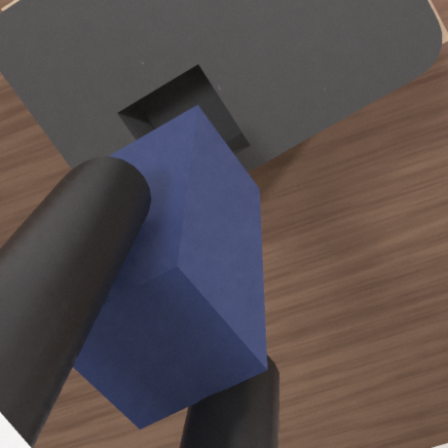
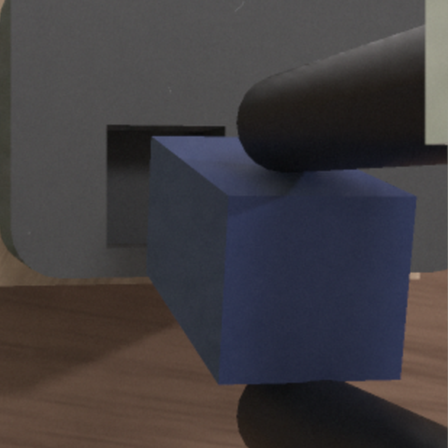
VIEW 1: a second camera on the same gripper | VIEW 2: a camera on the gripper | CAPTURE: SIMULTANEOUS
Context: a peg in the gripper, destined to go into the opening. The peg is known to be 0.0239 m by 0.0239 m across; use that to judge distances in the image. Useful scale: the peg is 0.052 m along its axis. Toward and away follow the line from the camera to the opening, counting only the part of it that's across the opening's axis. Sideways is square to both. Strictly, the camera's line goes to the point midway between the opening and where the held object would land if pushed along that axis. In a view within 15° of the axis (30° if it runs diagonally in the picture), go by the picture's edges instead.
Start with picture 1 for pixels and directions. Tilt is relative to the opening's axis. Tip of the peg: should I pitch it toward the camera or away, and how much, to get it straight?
Away, 8°

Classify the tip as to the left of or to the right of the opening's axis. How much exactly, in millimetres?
Right, 4 mm

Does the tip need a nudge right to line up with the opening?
No

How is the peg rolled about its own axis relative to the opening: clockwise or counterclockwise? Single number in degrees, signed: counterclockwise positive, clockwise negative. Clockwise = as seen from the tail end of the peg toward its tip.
0

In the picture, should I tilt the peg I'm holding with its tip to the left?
No

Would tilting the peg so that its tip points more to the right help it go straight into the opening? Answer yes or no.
yes

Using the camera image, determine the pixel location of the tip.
(182, 174)

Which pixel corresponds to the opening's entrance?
(184, 129)

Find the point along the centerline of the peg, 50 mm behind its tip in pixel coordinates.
(158, 344)

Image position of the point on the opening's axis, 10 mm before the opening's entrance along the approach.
(177, 141)

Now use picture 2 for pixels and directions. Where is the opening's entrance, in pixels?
(166, 186)

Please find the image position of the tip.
(216, 205)

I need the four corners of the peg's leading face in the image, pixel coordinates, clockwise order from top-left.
(151, 135), (287, 137), (279, 272), (146, 273)

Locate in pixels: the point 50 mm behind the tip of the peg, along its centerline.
(312, 286)

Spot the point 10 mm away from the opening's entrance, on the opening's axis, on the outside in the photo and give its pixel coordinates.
(179, 186)

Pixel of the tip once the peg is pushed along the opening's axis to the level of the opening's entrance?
(178, 204)

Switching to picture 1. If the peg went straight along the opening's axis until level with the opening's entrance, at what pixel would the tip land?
(199, 136)

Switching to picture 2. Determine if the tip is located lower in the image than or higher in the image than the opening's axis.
Lower
